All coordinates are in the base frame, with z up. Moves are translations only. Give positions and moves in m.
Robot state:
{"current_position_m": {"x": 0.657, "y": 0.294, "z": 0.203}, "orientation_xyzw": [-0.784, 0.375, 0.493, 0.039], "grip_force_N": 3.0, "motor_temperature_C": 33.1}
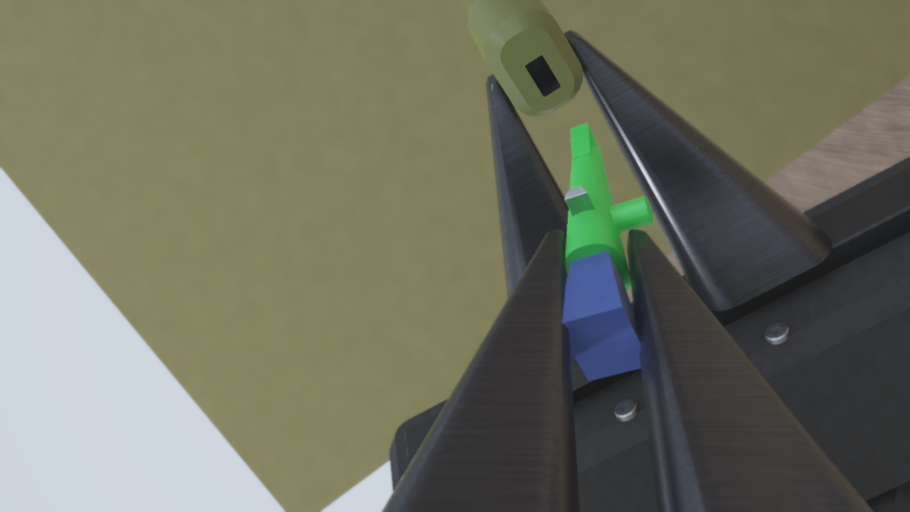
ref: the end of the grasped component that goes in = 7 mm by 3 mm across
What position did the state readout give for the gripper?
{"x": 0.657, "y": 0.294, "z": 0.203}
